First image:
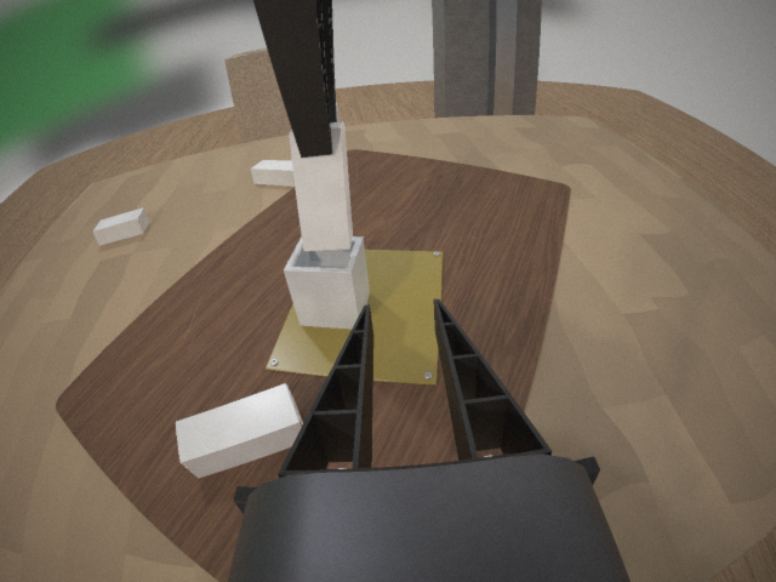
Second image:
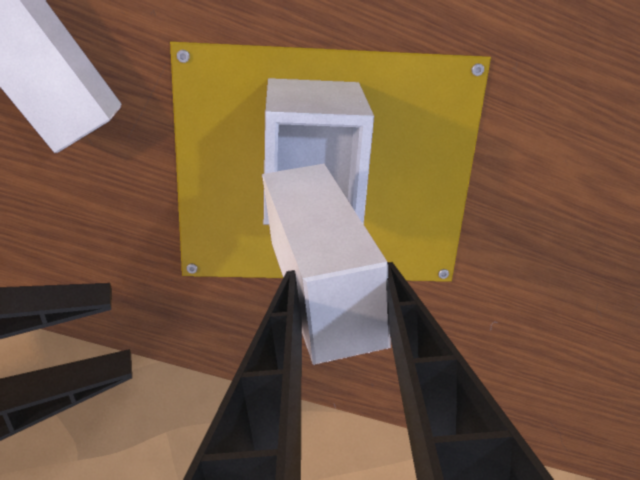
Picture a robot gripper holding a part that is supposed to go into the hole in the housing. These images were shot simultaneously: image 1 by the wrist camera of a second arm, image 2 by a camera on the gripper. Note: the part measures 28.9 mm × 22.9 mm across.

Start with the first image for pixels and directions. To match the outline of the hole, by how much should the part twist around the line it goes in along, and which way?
Clockwise, 8°.

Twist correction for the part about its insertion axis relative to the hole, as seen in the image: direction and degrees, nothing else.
clockwise 8°

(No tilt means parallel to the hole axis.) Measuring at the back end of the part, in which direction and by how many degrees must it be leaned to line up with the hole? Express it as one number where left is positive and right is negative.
+4°

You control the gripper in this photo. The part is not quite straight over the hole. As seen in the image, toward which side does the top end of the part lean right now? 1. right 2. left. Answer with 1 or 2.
1

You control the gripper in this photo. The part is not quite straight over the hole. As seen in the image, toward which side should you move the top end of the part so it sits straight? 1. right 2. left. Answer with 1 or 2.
2

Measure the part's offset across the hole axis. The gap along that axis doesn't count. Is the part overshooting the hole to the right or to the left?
right

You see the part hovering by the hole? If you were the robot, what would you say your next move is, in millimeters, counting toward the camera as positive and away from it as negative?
-10 mm

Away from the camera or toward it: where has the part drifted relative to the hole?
Toward it

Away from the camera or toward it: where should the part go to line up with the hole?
Away from it

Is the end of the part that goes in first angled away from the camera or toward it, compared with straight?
toward

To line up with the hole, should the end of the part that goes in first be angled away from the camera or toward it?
away
